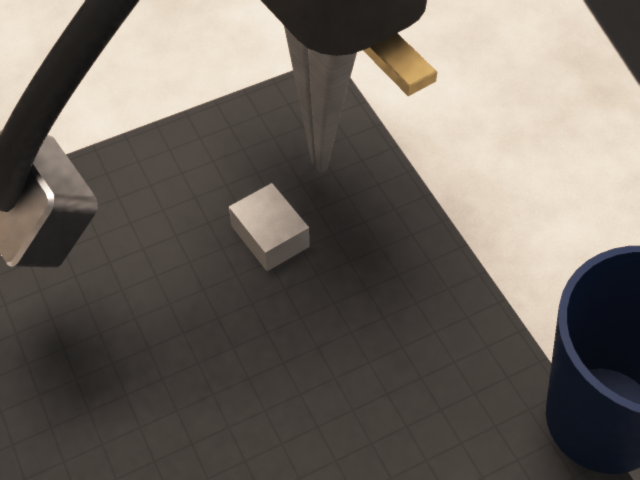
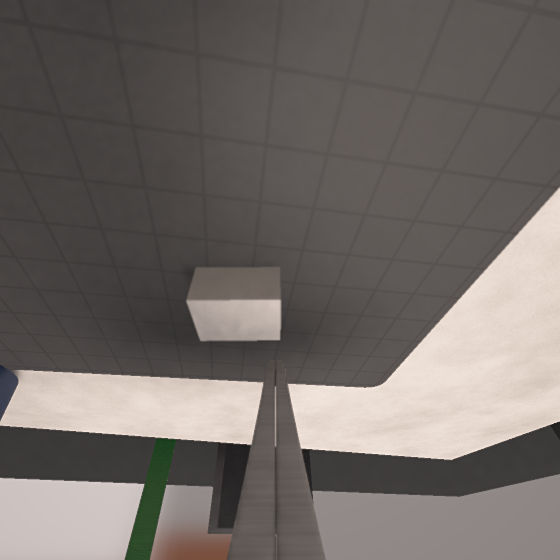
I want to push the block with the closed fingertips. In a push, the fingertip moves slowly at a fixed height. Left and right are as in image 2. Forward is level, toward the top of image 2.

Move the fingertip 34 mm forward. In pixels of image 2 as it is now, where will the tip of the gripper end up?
(275, 316)

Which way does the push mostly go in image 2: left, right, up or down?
up

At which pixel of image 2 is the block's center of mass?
(239, 304)

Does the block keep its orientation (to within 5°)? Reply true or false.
false
